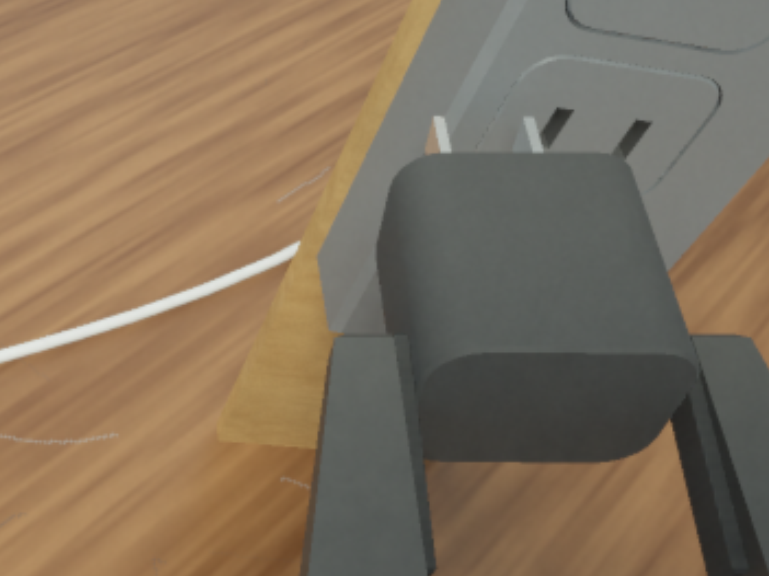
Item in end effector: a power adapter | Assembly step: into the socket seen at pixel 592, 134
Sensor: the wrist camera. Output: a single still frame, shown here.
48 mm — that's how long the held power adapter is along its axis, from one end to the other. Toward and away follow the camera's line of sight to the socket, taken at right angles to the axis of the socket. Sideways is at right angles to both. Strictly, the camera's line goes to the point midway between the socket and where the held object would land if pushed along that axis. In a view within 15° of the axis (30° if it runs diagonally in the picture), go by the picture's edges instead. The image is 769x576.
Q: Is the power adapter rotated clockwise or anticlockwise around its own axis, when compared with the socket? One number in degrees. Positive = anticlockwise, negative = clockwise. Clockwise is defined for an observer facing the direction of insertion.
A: 12
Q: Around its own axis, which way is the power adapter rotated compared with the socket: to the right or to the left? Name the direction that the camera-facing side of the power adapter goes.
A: left
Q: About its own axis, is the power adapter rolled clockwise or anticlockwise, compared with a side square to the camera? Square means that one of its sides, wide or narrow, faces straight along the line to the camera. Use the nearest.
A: clockwise
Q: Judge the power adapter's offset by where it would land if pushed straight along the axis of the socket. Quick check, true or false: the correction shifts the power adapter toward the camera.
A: False
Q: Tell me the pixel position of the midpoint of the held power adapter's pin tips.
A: [478, 131]
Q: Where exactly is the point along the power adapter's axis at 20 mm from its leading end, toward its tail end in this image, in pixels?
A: [502, 234]
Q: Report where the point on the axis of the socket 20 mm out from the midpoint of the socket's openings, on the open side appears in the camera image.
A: [632, 233]
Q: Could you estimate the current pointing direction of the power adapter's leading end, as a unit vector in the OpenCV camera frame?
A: [0.01, -0.80, 0.60]
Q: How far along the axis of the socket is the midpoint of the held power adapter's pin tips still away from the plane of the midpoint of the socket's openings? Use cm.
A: 0.23 cm
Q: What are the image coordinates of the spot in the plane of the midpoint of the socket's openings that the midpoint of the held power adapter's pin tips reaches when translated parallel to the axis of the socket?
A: [474, 121]
